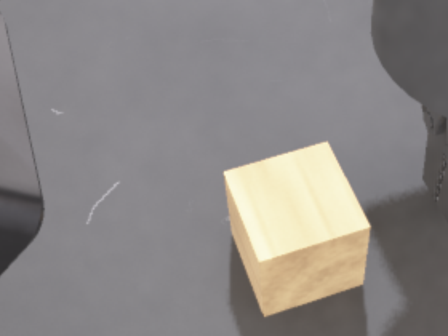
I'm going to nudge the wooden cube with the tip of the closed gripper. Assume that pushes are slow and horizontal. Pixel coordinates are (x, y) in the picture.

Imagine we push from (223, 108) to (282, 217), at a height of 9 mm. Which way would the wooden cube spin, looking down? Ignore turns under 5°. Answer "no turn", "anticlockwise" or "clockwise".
no turn
